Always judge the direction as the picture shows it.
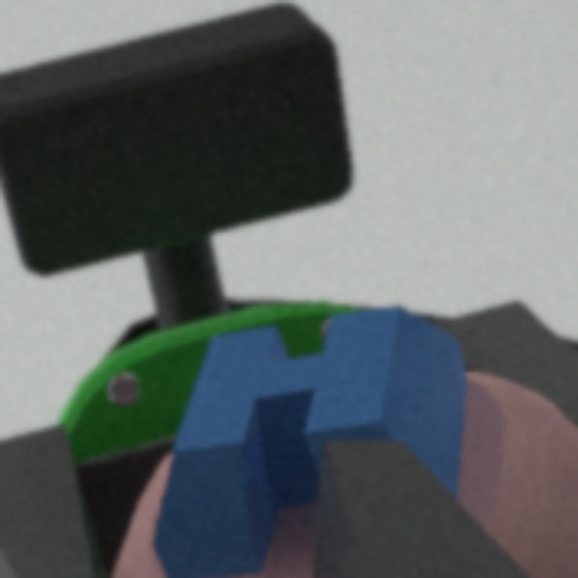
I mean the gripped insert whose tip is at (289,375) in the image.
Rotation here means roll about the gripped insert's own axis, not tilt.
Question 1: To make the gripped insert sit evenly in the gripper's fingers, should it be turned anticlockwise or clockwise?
anticlockwise

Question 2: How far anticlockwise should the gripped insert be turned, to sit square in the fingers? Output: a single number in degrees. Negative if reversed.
24
